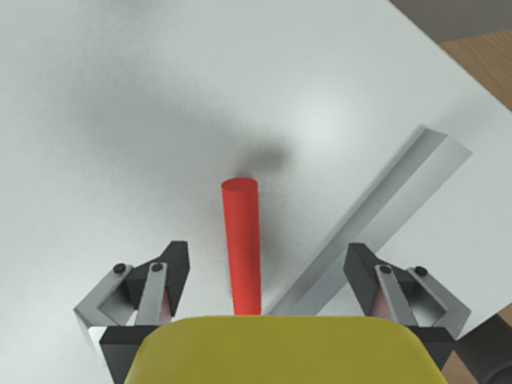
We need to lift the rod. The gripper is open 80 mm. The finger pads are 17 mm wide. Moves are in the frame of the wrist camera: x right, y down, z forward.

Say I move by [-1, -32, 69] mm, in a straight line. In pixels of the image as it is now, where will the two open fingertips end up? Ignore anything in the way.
[211, 192] and [312, 194]

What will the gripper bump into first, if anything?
Nothing
